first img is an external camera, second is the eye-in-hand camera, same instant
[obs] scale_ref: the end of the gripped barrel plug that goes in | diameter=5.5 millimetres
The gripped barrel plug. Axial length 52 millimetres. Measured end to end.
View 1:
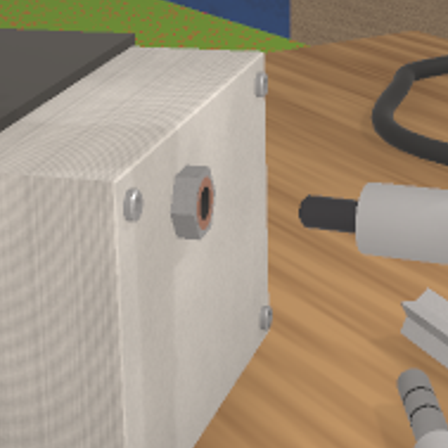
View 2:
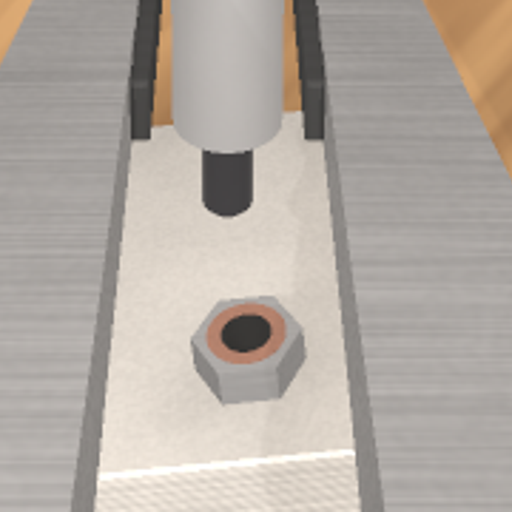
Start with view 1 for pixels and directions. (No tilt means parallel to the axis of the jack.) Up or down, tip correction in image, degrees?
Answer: Down 1.9°
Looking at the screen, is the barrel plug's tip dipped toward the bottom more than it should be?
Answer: No
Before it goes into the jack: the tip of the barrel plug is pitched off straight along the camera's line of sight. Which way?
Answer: Away from the lens
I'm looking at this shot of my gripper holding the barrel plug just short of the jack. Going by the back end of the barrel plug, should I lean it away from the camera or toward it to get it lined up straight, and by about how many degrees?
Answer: Away from the camera, 6.8°
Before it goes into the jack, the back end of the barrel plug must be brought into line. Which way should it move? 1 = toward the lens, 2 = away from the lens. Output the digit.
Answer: 2
